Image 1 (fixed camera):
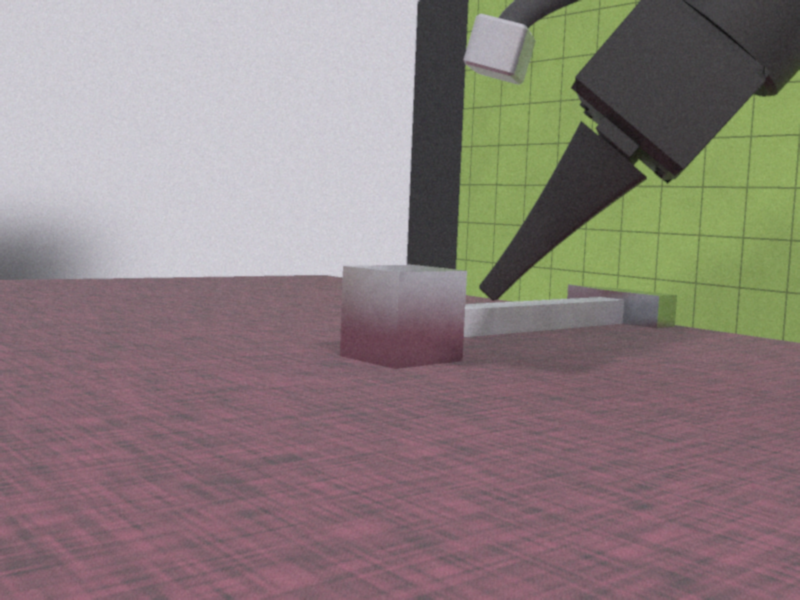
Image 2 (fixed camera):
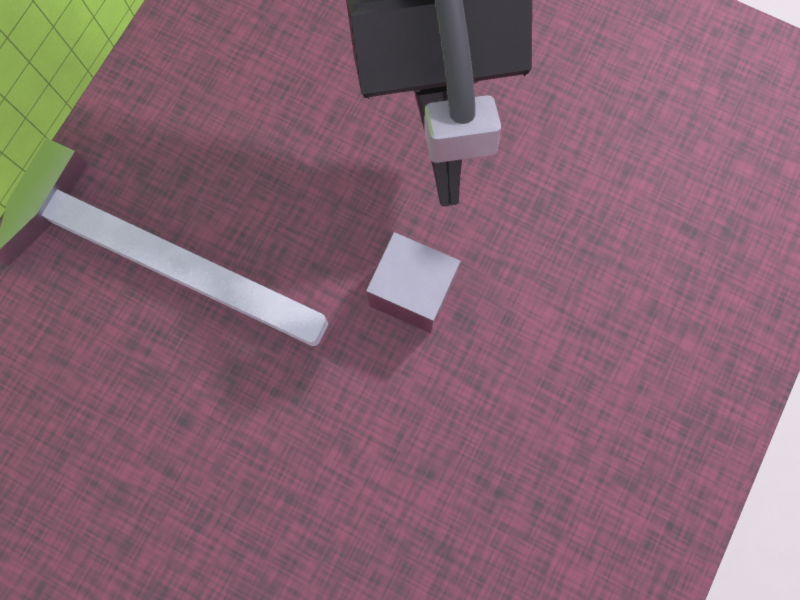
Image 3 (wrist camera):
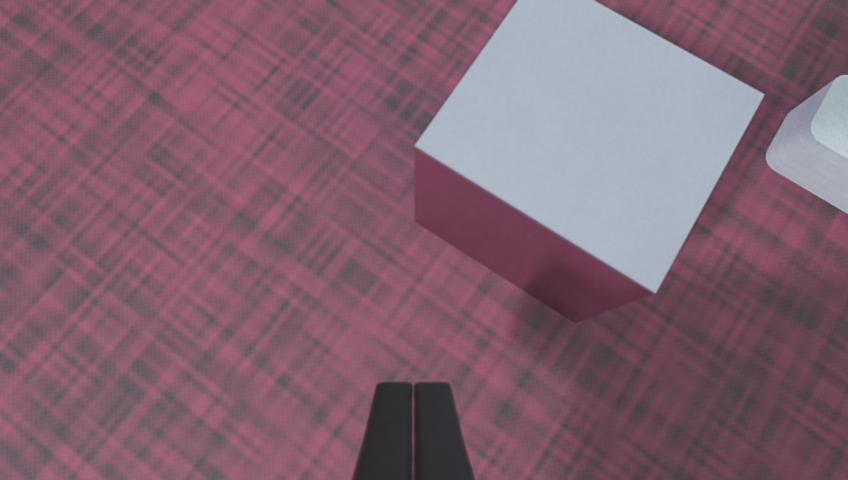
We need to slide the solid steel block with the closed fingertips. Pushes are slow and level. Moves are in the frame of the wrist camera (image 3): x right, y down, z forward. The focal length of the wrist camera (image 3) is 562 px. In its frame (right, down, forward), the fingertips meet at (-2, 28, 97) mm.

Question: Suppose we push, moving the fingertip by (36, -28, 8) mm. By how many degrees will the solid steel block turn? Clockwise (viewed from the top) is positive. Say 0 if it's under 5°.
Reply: -19
